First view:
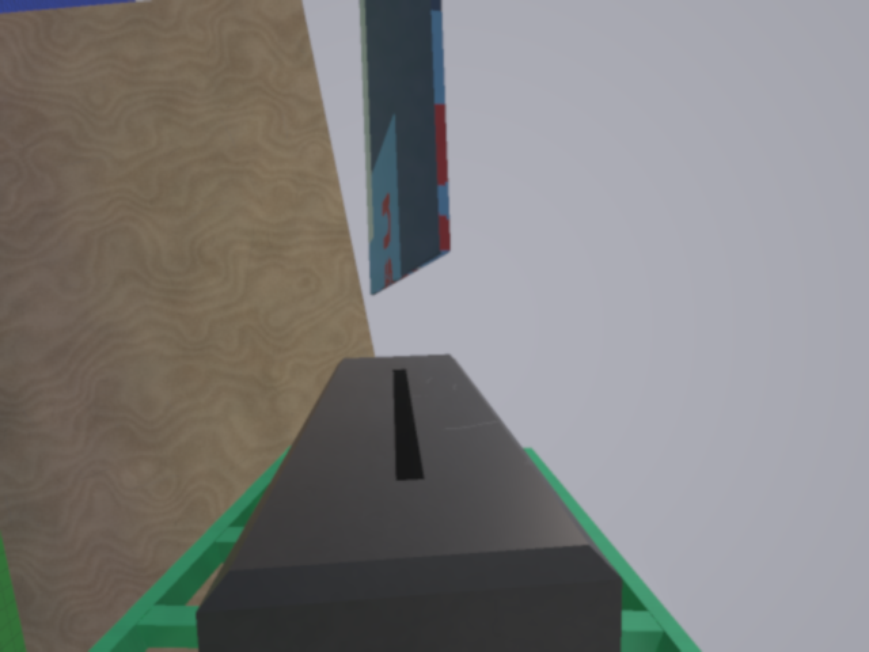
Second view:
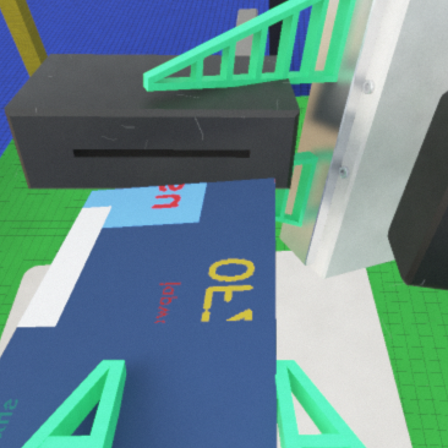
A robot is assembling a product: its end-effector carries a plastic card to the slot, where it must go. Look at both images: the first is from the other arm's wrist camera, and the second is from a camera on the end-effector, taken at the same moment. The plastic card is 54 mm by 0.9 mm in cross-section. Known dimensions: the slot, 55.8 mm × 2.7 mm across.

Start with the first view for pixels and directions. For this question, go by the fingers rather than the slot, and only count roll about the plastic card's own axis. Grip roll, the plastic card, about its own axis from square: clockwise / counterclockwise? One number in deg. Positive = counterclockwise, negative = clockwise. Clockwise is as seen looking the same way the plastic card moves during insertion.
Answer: 8

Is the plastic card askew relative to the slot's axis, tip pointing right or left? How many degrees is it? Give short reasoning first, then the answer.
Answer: Tip at [394, 282]
30 mm back along its center line: [386, 53]
If it were straight, that would be at [386, 41]
The difference has a component of 0.9 px left
At about 7.84 px/mm, that's 0.9 / 7.84 = 0.1 mm
Its back end leans asin(0.1 / 30) = 0° that way
=> 0 deg

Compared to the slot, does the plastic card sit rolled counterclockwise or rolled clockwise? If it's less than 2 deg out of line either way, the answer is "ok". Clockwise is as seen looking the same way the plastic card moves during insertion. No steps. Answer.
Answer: counterclockwise

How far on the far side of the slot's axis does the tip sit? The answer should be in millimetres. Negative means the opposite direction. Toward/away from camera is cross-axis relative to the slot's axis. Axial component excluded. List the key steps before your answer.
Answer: The first view: tip at [394, 282], slot at [402, 404]
The second view: tip at [181, 185], slot at [162, 153]
Let g be the gap along the axis, d the offset away from the first view's camera, and s the offset to the right in the first view
s ≈ -0.5 mm
In the first view it looks 15.8 mm out along the axis: 0.97 g + 0.25 d = 15.8
In the second view it looks 6.9 mm across the axis (right is positive): -0.98 d - 0.21 s = 6.9
Solving: g = 18.1 mm, d = -6.9 mm
=> -6.9
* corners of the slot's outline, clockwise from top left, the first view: [392, 369], [406, 368], [424, 479], [395, 481]
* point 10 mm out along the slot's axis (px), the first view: [400, 337]
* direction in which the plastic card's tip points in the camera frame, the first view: [0.04, 1.00, 0.00]
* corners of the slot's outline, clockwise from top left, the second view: [72, 149], [250, 149], [249, 157], [74, 157]
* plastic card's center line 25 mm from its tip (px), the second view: [166, 239]
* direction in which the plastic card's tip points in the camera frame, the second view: [0.07, -0.65, 0.76]
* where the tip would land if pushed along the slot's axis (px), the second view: [184, 155]
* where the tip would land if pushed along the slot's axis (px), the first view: [399, 417]
